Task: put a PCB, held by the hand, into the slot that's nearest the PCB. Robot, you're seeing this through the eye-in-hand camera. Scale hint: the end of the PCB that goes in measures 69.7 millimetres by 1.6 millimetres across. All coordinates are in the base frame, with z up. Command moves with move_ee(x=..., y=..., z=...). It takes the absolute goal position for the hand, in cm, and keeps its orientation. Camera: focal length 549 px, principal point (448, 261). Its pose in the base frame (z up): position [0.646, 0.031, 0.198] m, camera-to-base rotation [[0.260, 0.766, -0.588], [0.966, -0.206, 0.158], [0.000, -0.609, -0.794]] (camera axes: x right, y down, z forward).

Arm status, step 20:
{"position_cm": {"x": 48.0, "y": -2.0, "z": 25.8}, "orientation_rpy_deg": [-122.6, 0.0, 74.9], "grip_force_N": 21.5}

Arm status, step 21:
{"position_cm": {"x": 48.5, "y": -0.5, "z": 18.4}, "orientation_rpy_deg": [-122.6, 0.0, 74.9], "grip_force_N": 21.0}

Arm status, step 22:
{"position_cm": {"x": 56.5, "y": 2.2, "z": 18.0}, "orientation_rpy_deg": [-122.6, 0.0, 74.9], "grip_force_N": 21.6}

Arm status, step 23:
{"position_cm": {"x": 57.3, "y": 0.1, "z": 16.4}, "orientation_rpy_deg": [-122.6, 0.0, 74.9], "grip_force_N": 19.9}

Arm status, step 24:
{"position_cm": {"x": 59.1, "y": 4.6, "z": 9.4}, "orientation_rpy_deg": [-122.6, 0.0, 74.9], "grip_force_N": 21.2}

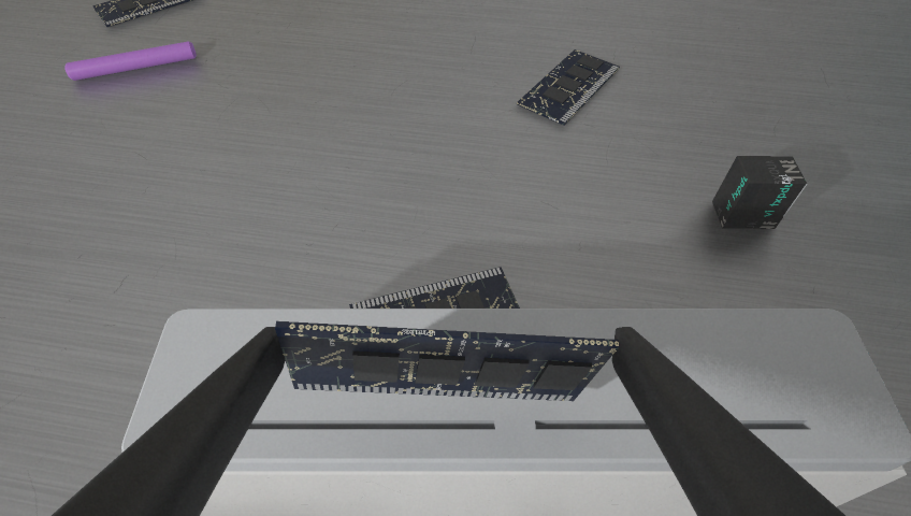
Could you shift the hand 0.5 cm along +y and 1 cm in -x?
move_ee(x=58.1, y=5.1, z=9.4)

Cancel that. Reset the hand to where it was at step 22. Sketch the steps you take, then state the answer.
Now at {"x": 59.1, "y": 4.6, "z": 9.4}
Move by {"x": -2.6, "y": -2.4, "z": 8.6}
x: 59.1 - 2.6 = 56.5
y: 4.6 - 2.4 = 2.2
z: 9.4 + 8.6 = 18.0
So: move_ee(x=56.5, y=2.2, z=18.0)
